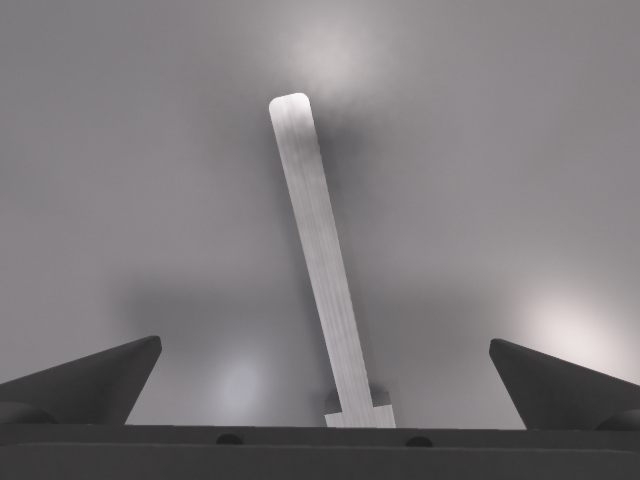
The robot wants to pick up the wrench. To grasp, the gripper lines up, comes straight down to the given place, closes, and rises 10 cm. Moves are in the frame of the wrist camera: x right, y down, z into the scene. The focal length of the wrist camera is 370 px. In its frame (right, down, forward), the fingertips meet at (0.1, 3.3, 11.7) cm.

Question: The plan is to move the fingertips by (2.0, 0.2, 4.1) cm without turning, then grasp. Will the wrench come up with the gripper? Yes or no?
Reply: Yes

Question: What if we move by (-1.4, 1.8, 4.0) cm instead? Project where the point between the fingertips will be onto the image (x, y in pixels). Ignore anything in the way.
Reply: (289, 360)

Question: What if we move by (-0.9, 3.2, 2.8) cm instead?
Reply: (299, 406)

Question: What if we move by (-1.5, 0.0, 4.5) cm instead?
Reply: (287, 315)

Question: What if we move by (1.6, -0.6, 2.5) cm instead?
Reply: (365, 309)

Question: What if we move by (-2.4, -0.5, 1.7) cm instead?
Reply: (258, 316)
